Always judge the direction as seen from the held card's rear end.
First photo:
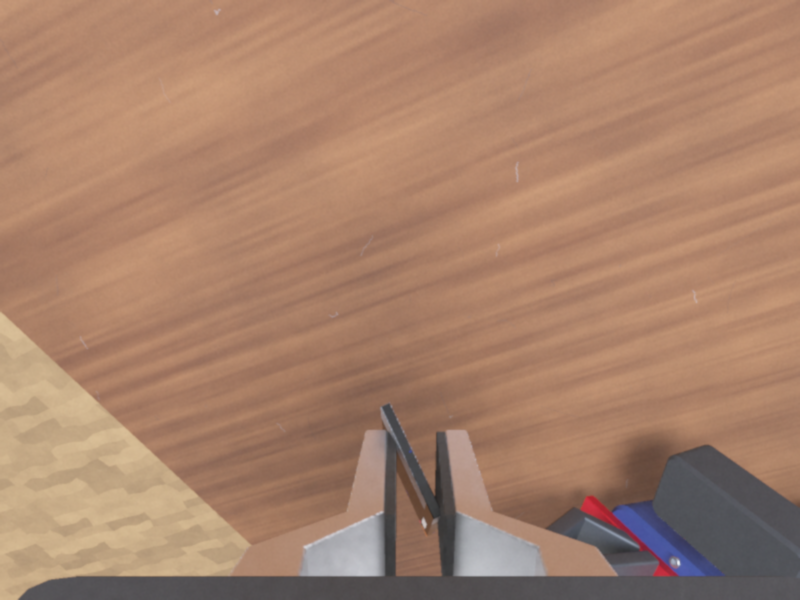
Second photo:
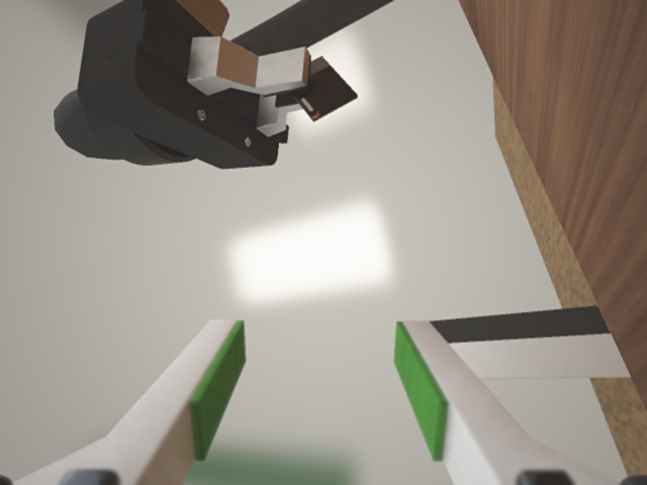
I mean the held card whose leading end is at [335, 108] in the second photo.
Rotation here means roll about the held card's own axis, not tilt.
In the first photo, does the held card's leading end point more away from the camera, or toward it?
Away
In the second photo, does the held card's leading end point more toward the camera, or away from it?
Toward
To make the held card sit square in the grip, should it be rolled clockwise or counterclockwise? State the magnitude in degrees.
25° clockwise
